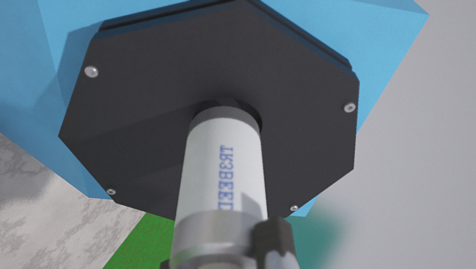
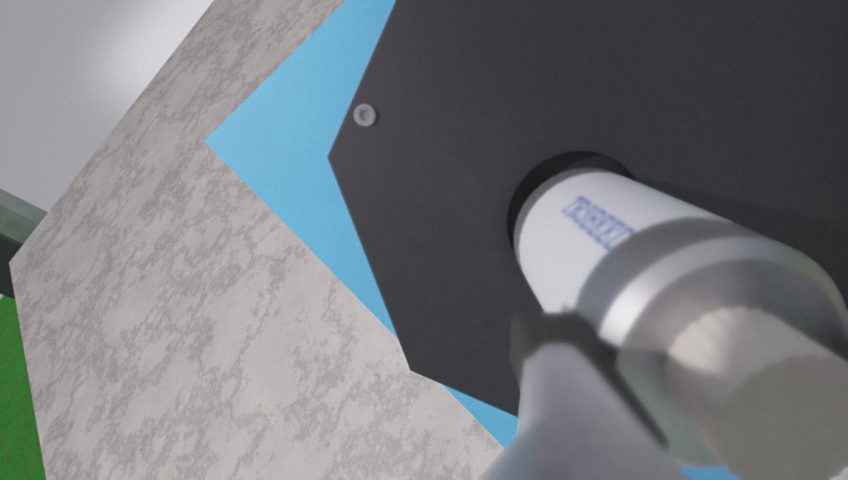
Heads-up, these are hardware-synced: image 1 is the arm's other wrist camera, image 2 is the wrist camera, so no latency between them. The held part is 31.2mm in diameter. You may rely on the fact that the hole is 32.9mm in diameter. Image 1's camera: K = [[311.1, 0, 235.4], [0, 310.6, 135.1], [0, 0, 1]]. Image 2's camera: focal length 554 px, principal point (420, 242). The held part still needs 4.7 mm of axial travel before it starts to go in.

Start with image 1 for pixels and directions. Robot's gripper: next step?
Shift the held part 1.3 mm right and 1.8 mm away from the camera. Then push it straight in.
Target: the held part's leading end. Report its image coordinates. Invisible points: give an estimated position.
(224, 130)
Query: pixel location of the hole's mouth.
(227, 126)
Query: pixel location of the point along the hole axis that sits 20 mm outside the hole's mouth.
(226, 158)
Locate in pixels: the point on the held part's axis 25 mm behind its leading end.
(223, 174)
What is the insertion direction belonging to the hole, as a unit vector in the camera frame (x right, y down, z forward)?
[-0.01, -0.70, 0.72]
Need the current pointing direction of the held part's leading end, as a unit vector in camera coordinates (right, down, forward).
[-0.01, -0.69, 0.72]
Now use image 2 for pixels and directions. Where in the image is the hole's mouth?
(575, 220)
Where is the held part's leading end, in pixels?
(580, 234)
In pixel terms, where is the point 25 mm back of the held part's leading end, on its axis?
(617, 268)
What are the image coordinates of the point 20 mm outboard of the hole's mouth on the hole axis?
(602, 242)
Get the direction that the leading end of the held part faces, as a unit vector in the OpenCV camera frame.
[0.00, -0.26, 0.96]
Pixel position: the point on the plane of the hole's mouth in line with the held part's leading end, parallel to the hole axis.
(574, 229)
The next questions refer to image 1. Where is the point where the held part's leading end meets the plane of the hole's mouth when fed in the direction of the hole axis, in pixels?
(224, 123)
